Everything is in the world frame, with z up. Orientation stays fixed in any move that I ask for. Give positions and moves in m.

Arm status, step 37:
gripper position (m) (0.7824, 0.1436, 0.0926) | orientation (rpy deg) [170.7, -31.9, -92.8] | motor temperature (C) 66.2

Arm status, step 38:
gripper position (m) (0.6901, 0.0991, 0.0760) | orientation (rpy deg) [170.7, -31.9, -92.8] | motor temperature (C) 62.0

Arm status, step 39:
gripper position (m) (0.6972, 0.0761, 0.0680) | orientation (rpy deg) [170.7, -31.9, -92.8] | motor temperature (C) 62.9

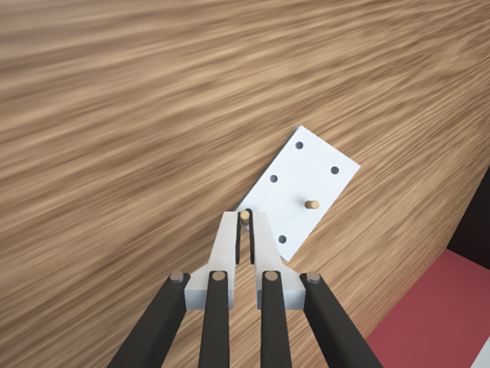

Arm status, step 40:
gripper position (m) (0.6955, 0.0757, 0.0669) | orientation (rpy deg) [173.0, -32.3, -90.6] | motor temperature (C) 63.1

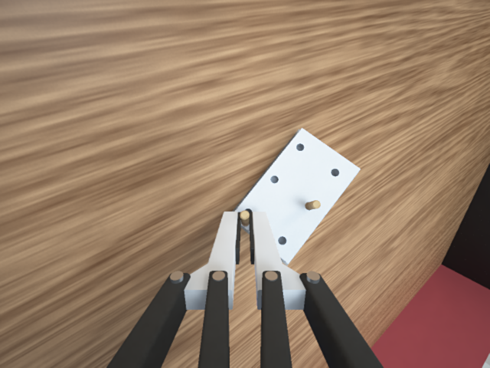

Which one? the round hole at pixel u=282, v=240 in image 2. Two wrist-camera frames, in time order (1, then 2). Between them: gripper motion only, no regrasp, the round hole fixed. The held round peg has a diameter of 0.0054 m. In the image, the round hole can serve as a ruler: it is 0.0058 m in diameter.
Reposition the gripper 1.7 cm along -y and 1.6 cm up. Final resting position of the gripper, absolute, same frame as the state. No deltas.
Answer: (0.6955, 0.0587, 0.0829)
